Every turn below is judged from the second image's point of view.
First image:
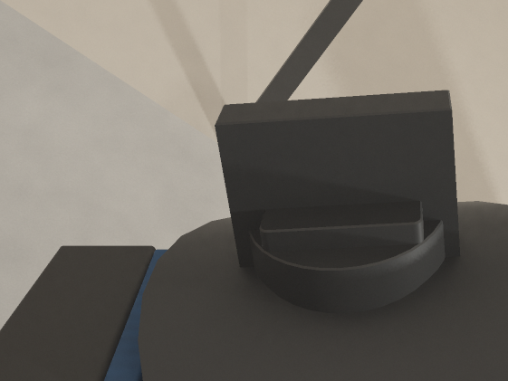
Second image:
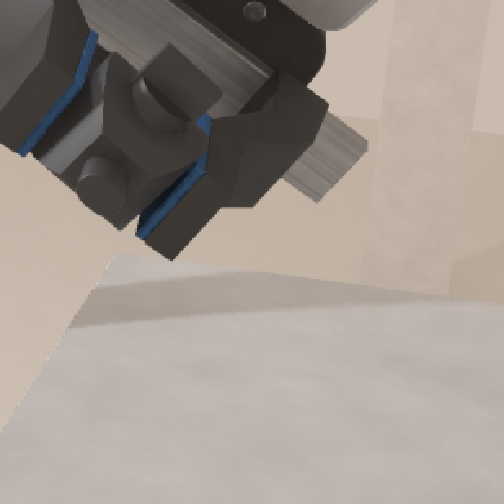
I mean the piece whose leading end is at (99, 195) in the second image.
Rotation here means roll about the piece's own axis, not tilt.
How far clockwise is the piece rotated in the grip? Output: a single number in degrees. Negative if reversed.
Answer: 5
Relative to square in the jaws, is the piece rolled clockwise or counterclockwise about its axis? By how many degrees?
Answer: clockwise, 5 degrees
